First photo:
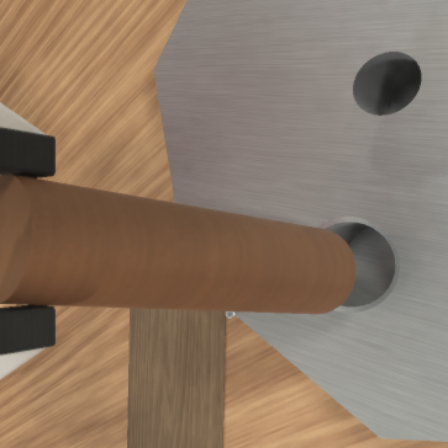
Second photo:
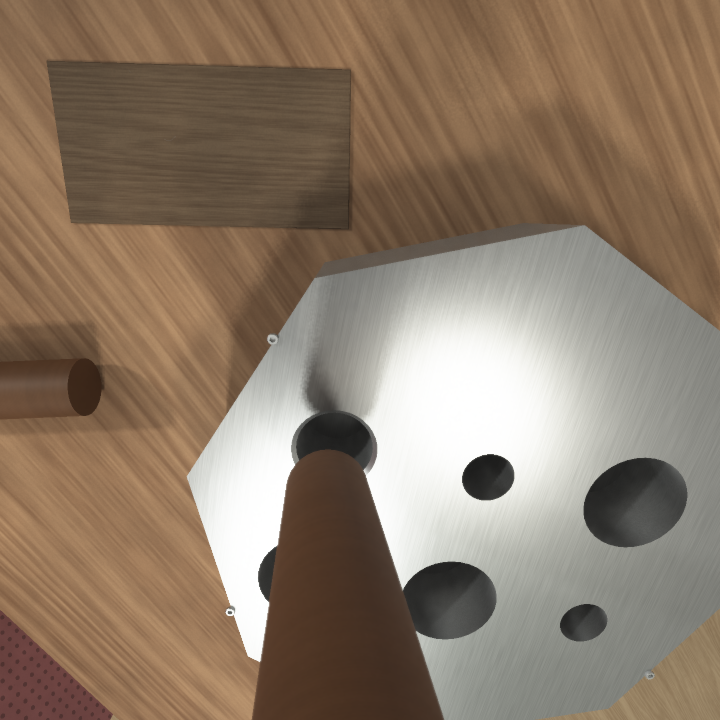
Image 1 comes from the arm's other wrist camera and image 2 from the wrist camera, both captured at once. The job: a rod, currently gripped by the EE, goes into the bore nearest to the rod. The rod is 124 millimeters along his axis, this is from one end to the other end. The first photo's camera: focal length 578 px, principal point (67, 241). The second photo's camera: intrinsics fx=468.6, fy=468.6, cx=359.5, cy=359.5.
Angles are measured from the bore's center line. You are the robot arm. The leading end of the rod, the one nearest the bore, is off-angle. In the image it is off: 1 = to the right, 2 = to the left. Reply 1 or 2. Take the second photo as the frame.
2
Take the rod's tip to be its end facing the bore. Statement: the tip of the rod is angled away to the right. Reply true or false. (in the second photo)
false
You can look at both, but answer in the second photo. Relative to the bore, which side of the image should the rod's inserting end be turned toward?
Right
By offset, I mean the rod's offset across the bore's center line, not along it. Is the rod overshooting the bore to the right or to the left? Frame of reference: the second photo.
left
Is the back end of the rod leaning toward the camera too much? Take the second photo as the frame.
Yes
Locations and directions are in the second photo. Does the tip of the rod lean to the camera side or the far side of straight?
It leans to the far side, by 11°.
